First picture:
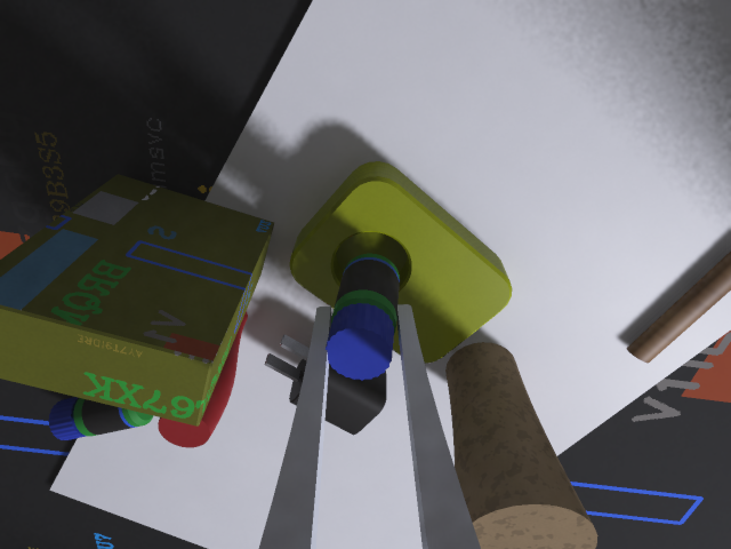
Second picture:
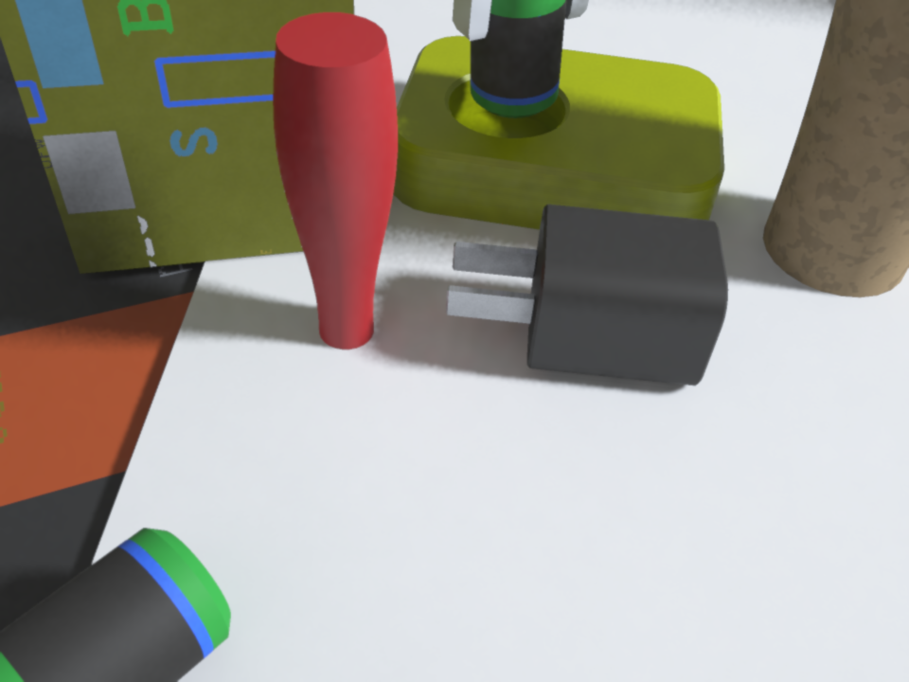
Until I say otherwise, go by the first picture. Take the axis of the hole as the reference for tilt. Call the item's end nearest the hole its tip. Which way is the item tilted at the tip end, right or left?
Right
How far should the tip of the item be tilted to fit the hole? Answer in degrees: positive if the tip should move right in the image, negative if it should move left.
-4°
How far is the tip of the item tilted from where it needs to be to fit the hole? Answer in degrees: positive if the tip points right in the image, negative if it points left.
+4°
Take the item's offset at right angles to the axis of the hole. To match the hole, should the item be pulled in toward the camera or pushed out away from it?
Pulled in
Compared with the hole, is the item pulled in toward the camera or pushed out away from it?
Pushed out
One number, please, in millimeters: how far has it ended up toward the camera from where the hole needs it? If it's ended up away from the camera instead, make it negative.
-2.0 mm
